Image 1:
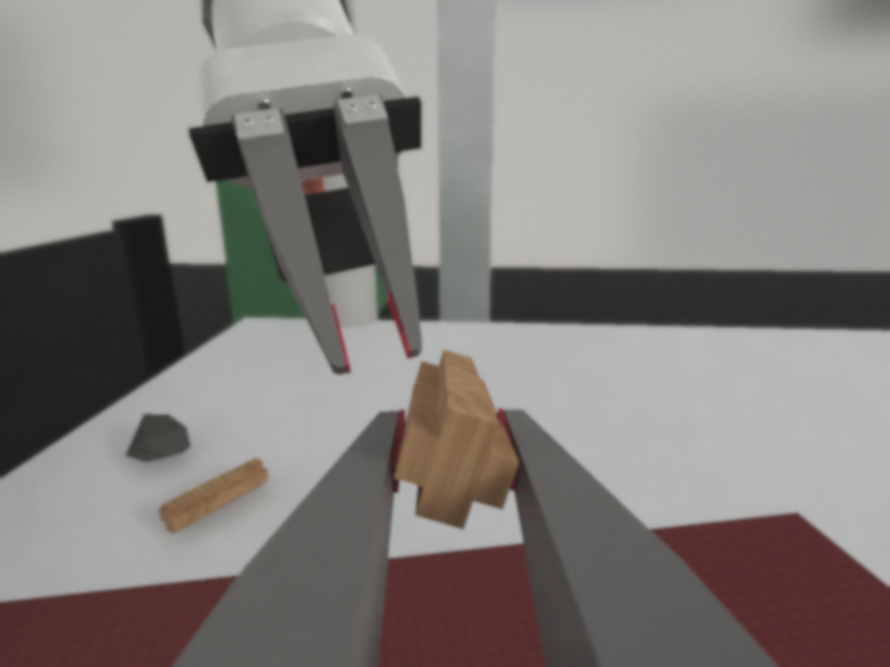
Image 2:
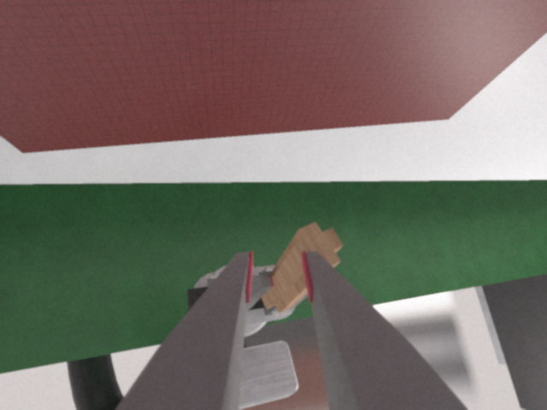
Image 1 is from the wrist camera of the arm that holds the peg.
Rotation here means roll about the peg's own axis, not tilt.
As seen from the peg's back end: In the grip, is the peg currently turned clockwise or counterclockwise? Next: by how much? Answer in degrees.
clockwise, 18°
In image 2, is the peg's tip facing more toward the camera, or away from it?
toward
